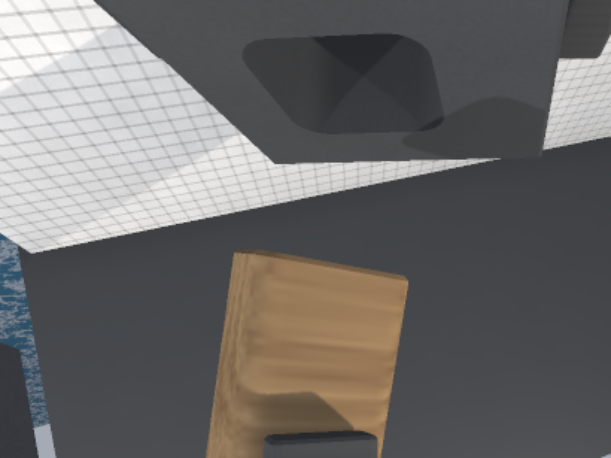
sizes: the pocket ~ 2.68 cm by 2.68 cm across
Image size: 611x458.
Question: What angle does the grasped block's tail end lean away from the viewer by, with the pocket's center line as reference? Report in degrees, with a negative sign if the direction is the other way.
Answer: 11

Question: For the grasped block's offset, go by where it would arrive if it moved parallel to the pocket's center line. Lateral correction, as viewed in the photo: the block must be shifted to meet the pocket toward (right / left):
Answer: Right

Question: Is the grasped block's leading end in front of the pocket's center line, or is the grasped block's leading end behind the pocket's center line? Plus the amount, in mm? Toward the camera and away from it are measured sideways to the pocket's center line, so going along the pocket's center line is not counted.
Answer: 5.3 mm behind

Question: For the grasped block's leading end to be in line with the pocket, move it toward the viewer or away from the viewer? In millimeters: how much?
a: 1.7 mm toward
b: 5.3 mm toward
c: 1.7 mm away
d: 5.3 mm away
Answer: b

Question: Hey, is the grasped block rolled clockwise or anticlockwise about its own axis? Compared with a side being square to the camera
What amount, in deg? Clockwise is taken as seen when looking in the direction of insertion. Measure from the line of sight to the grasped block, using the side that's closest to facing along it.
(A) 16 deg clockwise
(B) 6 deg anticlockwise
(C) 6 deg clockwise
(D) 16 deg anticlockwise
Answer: A

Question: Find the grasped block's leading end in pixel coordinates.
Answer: [320, 262]

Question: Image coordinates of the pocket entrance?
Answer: [353, 92]

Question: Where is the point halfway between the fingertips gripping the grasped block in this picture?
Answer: [296, 424]

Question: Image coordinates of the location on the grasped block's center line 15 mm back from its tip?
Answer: [307, 354]

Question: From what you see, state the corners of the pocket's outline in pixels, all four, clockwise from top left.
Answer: [225, 40], [425, 31], [447, 130], [303, 135]

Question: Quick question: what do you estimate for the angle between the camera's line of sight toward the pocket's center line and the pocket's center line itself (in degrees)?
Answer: 61

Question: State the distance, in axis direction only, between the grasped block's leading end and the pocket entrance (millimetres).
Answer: 26.2

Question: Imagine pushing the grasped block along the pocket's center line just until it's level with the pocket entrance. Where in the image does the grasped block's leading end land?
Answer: [325, 105]

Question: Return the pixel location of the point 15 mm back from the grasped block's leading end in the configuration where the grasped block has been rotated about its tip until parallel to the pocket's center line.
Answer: [317, 355]
